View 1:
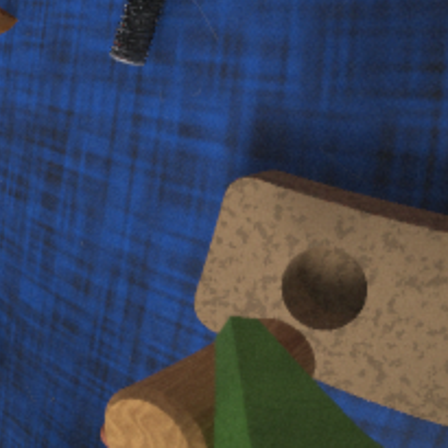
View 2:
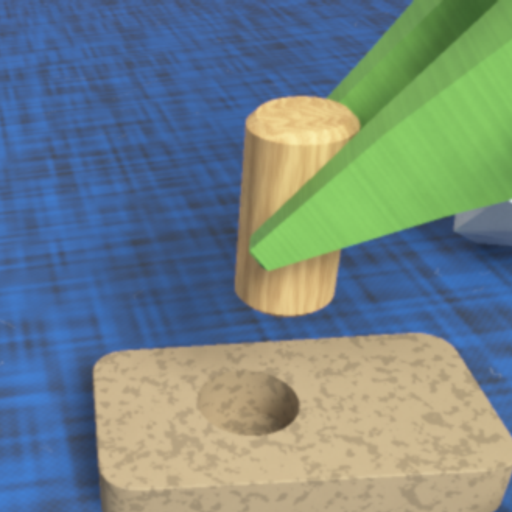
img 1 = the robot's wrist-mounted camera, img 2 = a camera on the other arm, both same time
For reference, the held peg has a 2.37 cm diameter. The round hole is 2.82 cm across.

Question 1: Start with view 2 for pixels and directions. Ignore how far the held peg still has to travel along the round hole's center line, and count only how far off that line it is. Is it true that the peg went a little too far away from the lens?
No
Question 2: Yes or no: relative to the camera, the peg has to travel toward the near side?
No
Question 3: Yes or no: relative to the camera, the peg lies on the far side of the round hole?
No
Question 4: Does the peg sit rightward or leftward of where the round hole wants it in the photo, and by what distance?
Rightward, 6.2 mm
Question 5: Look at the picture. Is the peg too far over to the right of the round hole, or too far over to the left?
right
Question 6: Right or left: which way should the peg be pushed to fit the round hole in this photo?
It should be pushed to the left.
